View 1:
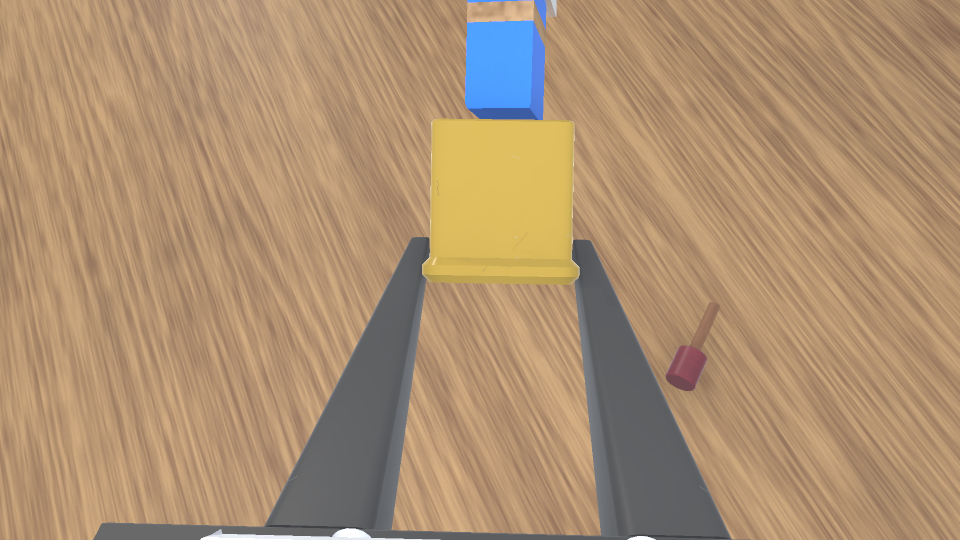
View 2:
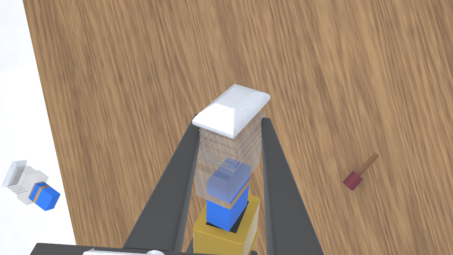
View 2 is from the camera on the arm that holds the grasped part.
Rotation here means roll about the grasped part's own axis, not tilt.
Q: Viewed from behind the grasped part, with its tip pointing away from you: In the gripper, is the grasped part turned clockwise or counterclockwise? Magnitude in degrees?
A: clockwise, 26.2°
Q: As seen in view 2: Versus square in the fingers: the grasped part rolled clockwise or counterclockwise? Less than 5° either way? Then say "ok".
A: clockwise
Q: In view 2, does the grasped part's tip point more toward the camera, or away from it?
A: away
